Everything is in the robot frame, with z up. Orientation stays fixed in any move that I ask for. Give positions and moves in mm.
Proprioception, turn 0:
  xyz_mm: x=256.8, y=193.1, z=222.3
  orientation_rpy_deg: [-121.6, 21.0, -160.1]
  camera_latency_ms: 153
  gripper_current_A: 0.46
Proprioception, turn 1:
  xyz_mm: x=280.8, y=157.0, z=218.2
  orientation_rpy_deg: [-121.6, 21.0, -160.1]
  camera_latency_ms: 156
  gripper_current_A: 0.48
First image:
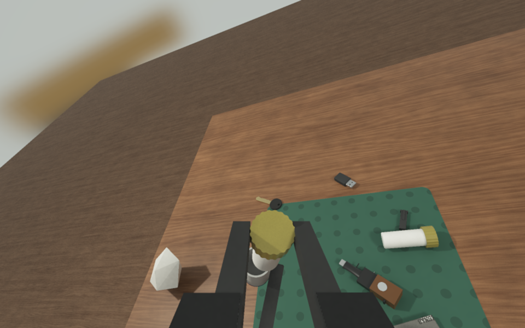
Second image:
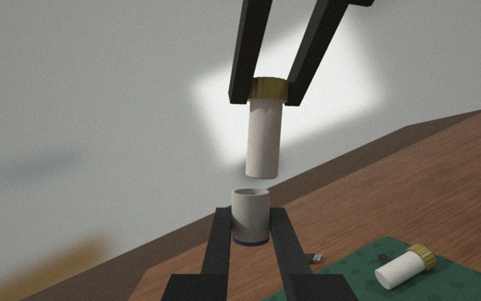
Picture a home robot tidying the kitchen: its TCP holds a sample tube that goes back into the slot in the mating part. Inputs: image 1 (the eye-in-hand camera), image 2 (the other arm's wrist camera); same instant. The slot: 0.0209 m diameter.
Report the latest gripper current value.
0.48 A
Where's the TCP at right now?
x=280.8, y=157.0, z=218.2
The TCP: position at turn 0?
x=256.8, y=193.1, z=222.3
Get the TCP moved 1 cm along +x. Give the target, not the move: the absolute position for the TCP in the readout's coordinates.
x=290.8, y=157.0, z=218.2
